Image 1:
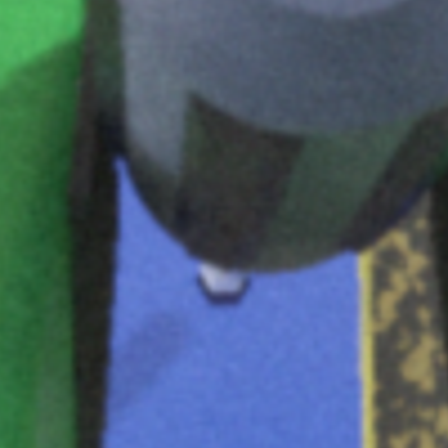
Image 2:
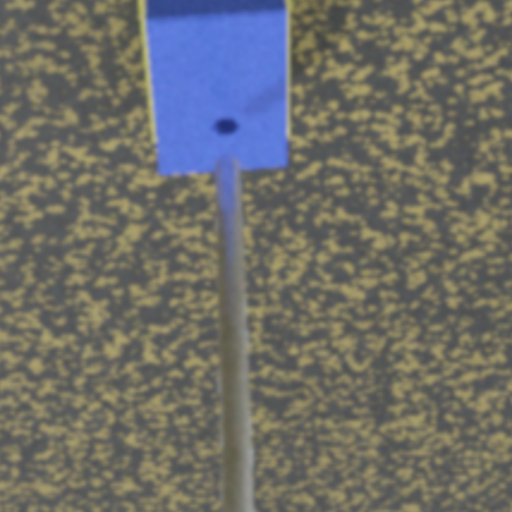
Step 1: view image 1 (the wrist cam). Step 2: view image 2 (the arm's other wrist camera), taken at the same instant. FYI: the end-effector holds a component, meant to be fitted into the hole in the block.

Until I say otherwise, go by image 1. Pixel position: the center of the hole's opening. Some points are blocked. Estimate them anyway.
(224, 279)

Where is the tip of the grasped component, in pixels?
(224, 269)

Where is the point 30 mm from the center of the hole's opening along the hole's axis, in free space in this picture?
(220, 216)

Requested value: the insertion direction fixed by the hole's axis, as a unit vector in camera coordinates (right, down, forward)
[0.01, 0.36, 0.93]

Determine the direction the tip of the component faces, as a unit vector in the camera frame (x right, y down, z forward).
[-0.03, 0.31, 0.95]

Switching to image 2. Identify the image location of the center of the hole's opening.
(225, 126)

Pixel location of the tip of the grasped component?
(227, 161)

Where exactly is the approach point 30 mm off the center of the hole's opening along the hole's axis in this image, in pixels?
(238, 311)

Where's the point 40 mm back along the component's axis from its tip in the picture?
(235, 421)

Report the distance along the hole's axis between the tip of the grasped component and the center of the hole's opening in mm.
6 mm

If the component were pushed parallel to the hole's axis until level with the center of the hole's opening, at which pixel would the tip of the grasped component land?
(224, 126)

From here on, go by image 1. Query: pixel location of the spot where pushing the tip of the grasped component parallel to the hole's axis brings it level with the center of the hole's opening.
(225, 280)

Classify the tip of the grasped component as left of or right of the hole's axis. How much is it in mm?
0 mm

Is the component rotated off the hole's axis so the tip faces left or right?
Left

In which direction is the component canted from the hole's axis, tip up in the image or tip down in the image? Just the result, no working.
Up

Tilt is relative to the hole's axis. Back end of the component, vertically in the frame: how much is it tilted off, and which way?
3°, down
